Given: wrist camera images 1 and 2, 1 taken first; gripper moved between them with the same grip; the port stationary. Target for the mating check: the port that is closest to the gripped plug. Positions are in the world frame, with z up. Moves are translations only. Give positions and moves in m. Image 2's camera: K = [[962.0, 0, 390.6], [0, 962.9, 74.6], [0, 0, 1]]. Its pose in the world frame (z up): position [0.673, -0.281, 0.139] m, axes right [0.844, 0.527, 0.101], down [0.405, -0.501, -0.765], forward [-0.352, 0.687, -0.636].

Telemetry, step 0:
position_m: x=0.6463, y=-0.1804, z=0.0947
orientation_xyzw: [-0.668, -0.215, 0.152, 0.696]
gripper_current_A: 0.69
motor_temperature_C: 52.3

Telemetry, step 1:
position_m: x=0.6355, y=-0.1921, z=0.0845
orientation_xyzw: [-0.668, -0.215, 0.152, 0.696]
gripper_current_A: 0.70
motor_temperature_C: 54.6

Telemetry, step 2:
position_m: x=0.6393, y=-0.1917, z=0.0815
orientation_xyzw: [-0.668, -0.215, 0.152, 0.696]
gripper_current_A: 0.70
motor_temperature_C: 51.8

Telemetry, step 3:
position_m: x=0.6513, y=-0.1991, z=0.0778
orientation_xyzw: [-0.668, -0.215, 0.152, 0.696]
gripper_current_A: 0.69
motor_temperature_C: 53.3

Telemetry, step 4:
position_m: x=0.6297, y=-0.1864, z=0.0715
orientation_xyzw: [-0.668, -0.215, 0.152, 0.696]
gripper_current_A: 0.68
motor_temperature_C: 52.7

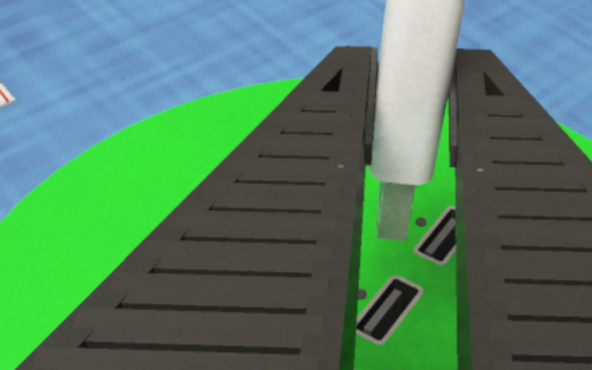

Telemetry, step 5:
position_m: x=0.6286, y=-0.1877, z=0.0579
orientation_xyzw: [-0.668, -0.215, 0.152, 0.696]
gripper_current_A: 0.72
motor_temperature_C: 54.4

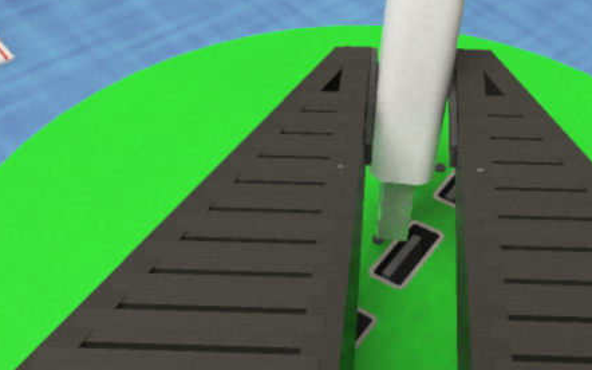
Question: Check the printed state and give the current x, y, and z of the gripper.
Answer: x=0.6286, y=-0.1877, z=0.0579
